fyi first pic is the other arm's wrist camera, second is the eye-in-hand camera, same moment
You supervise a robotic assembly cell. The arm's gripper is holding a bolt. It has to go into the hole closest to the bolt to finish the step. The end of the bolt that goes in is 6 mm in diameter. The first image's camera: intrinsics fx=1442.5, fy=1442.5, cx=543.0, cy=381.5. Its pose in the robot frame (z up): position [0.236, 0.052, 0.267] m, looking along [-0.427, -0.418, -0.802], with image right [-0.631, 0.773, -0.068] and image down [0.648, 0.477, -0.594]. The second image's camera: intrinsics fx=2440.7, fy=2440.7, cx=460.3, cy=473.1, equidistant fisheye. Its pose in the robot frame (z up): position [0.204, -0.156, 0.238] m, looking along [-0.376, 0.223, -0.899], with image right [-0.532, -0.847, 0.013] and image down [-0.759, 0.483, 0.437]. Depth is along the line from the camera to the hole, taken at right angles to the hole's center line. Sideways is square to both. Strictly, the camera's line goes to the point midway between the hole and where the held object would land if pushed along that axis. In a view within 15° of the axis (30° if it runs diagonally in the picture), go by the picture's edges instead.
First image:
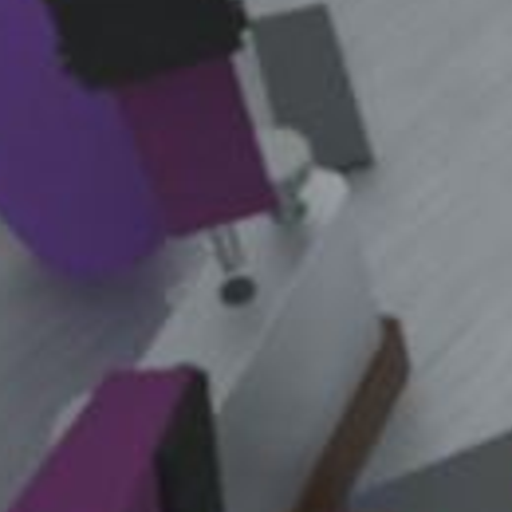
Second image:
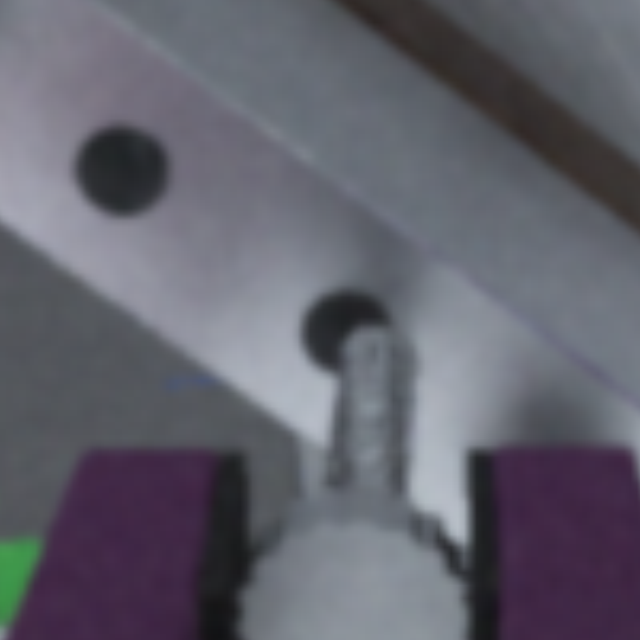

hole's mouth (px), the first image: (237, 290)
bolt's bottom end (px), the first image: (228, 263)
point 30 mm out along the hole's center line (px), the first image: (195, 176)
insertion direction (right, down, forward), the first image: [0.07, 0.59, 0.80]
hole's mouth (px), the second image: (346, 334)
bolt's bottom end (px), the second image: (379, 359)
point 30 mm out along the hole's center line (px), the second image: (333, 510)
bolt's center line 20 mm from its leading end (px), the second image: (367, 482)
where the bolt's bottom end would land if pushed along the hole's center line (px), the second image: (380, 334)
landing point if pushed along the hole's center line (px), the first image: (235, 280)

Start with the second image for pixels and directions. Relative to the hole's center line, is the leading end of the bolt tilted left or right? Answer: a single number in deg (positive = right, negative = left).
+1

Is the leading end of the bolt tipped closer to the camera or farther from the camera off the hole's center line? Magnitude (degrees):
1 degree closer

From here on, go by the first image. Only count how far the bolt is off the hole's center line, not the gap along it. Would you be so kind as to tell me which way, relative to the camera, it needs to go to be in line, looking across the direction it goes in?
Toward the camera

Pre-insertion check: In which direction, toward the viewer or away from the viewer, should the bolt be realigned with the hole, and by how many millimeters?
Toward the viewer, 2.6 mm
